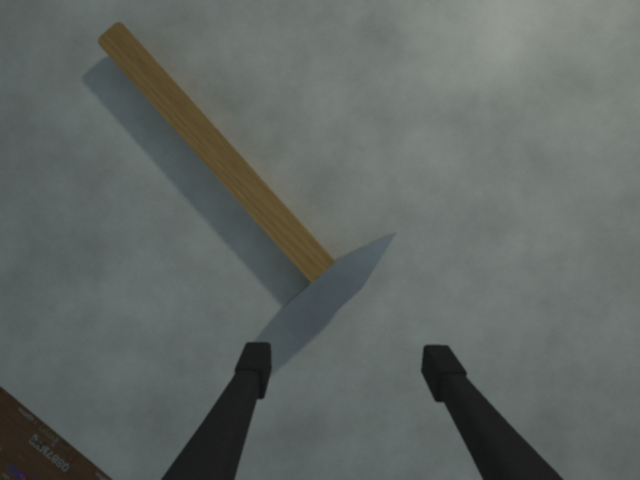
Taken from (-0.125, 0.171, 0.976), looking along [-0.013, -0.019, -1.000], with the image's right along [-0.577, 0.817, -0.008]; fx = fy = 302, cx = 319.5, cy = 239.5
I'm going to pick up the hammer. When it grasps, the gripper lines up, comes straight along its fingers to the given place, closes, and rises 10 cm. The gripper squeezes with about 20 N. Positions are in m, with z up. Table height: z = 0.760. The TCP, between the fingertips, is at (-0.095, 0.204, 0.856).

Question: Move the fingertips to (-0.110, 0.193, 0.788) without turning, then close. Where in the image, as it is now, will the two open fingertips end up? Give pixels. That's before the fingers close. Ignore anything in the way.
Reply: (290, 285) and (385, 287)

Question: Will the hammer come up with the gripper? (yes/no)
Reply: no

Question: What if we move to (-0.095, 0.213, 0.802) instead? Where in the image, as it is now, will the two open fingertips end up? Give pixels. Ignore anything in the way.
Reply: (299, 330) and (402, 332)

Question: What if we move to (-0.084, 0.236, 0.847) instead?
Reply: (322, 414) and (462, 416)
